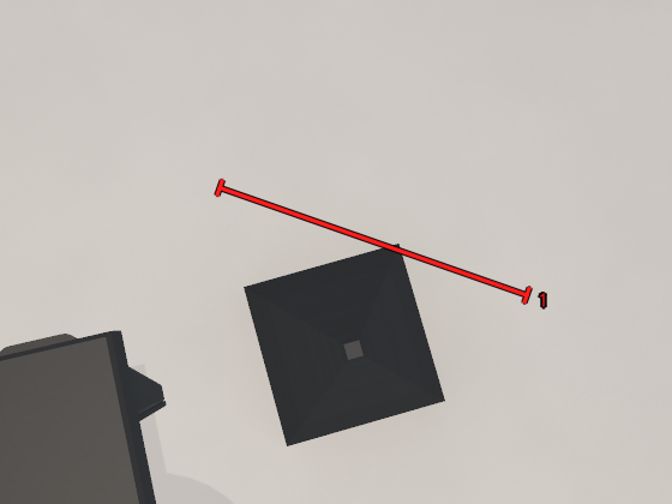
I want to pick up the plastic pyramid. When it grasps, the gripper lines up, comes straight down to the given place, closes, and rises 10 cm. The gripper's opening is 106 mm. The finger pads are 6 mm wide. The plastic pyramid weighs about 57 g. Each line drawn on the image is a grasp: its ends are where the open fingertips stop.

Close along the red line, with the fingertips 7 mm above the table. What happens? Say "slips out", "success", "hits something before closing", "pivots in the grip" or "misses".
slips out
